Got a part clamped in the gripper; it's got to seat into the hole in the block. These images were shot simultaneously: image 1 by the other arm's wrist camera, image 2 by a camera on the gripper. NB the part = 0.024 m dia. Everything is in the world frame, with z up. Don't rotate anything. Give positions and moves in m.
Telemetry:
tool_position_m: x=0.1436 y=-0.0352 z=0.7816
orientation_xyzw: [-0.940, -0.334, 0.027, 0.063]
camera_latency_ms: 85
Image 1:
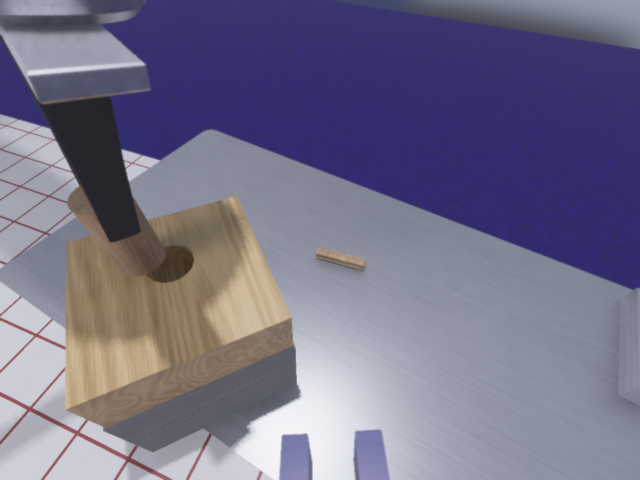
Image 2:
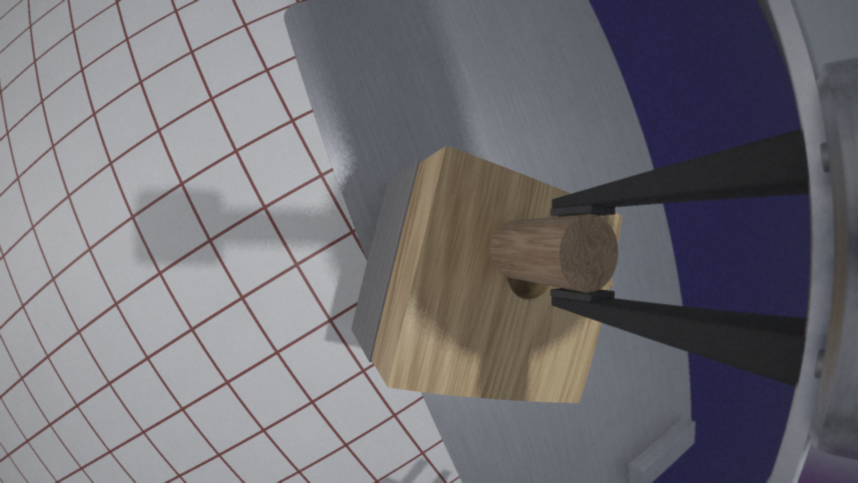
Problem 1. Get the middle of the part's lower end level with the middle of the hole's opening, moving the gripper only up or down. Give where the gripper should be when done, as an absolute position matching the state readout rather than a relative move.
x=0.1436 y=-0.0352 z=0.7782
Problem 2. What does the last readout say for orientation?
[-0.940, -0.334, 0.027, 0.063]
